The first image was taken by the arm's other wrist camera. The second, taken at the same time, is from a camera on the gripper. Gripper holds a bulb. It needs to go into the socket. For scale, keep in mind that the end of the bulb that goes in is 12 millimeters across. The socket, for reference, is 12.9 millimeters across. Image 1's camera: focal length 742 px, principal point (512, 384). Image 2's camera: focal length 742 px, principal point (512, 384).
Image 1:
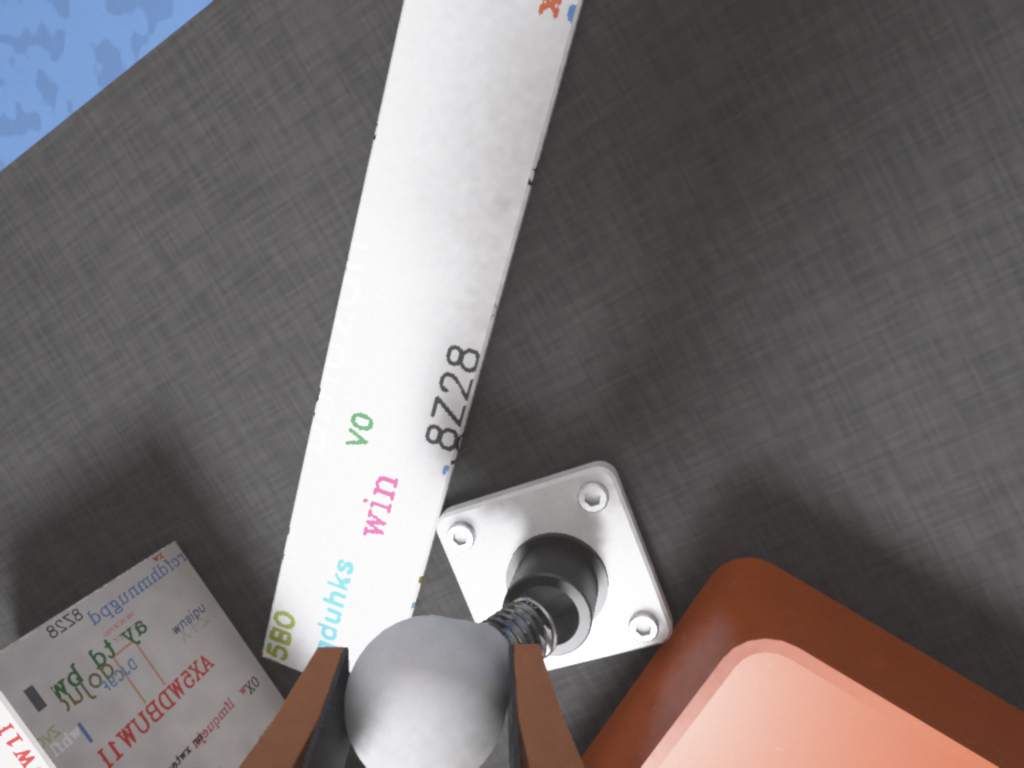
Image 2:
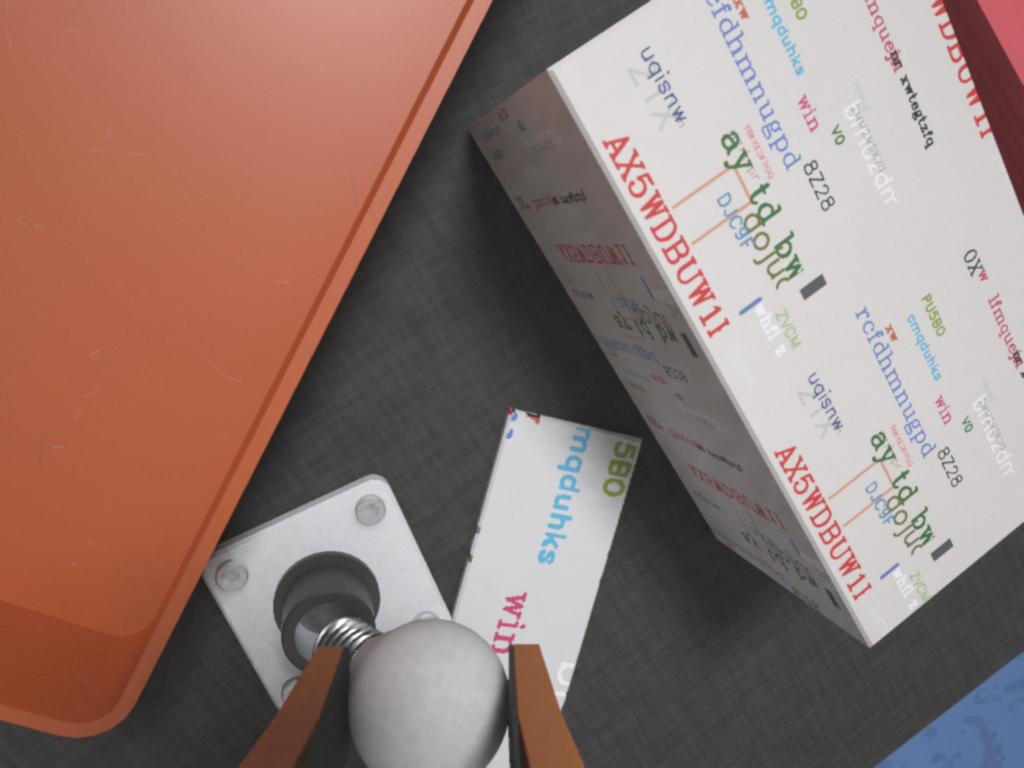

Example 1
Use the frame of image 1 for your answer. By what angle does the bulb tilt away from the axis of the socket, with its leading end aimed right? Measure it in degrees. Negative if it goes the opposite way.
28
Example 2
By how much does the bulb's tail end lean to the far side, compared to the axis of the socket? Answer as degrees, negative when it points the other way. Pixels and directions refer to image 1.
11
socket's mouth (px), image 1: (546, 616)
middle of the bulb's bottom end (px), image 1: (534, 625)
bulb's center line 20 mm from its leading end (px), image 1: (458, 677)
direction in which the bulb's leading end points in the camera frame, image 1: [0.66, -0.20, 0.72]
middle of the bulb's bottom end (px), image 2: (338, 646)
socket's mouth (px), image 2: (329, 634)
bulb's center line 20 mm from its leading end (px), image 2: (403, 686)
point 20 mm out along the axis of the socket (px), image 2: (332, 694)
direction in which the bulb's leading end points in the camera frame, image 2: [-0.71, -0.09, 0.70]
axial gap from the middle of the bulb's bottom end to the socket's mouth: 4.2 mm
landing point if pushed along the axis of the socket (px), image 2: (337, 634)
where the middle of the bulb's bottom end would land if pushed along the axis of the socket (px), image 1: (538, 614)
